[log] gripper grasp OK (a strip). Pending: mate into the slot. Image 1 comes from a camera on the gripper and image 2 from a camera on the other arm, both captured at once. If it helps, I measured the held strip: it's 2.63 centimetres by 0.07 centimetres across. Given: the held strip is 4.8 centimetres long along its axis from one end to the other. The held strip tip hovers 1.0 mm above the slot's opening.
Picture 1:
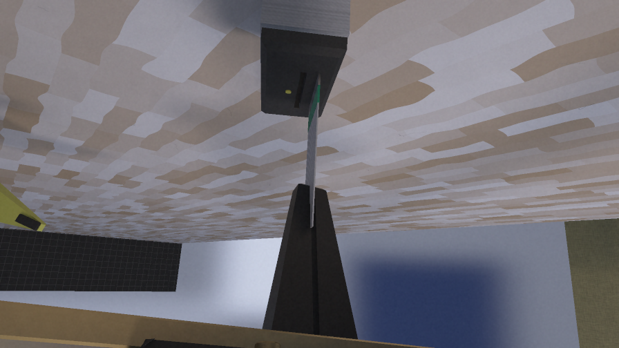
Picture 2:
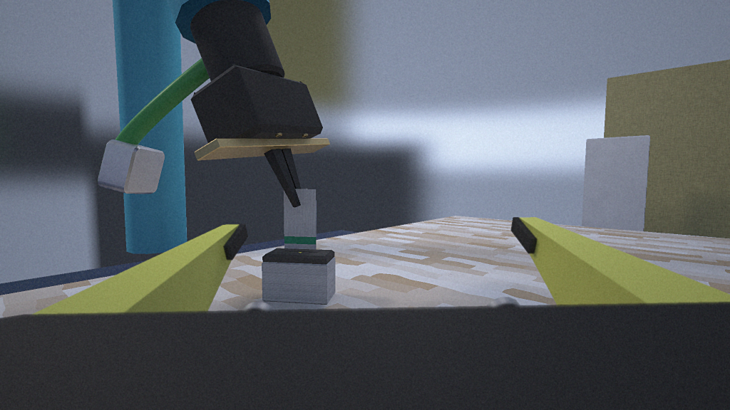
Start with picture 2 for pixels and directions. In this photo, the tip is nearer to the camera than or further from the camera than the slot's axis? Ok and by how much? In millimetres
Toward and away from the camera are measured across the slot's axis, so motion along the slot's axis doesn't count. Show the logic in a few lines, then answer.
Picture 2: tip at (300, 248), slot at (302, 251)
Picture 1: tip at (314, 92), slot at (299, 92)
Let g be the gap along the axis, d the offset away from picture 2's camera, and s the offset to the right in picture 2
s ≈ -1.4 mm
In picture 2 it looks 2.1 mm out along the axis: 0.98 g + 0.21 d = 2.1
In picture 1 it looks 5.0 mm across the axis (right is positive): 0.97 d + 0.26 s = 5.0
Solving: g = 1.0 mm, d = 5.5 mm
Final answer: further, 5.5 mm

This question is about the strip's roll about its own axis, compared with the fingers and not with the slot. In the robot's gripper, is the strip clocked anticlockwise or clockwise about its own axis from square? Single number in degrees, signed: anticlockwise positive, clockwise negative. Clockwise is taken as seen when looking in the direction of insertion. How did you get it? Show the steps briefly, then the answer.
Across its tip, its midline runs from (285, 248) to (315, 249)
Square in the fingers, that would run from (287, 247) to (313, 250)
So it's rolled about 16° anticlockwise
Final answer: +16

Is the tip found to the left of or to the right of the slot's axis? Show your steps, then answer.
Tip at (300, 248), slot at (302, 251)
Gap along the axis ≈ 1.0 mm
Pushed straight in, it lands at (300, 250)
Its miss has a component of 1.8 px to the left
Scale that way ≈ 1.28 px/mm
Offset = 1.8 / 1.28 = 1.4 mm
Final answer: left

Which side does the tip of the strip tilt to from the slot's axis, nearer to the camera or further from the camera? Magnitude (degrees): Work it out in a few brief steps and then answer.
If it were straight, the strip would be seen about 78° from end-on
It's seen about 78° from end-on
Its back end leans 78 - 78 = 0°
Final answer: 0°
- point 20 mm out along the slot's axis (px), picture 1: (296, 145)
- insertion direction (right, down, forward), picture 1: [0.05, -0.97, 0.25]
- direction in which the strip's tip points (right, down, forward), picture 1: [0.05, -0.97, 0.25]
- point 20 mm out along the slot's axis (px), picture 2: (301, 226)
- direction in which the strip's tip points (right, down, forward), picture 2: [-0.01, 1.00, 0.08]
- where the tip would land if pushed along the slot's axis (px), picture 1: (314, 89)

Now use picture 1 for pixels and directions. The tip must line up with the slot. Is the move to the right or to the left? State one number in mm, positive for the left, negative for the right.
+5.1

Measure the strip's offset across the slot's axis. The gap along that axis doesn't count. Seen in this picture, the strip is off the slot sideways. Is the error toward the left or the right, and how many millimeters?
Toward the right, 5.1 mm
